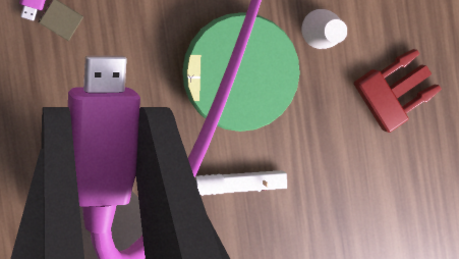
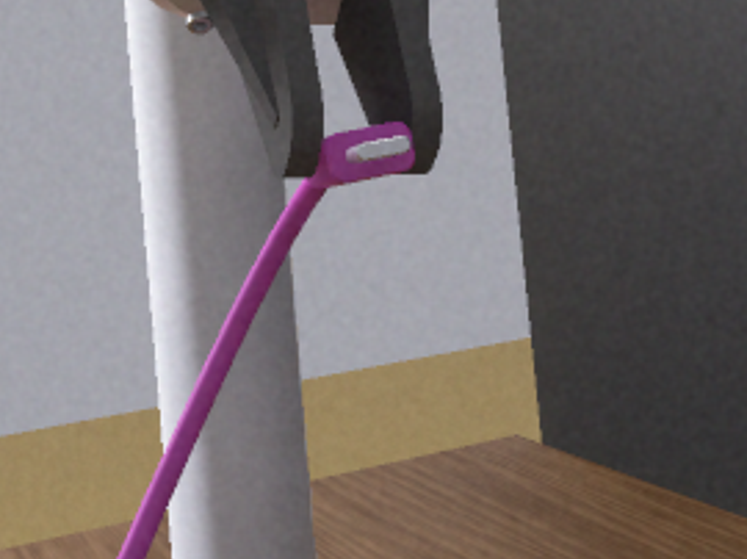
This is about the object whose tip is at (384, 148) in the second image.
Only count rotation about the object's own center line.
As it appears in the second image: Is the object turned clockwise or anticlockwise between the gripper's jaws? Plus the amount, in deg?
Anticlockwise, 8.9°

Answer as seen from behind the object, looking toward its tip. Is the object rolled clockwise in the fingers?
Yes

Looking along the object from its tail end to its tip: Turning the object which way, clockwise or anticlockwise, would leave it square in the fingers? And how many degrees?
Anticlockwise, 8.9°
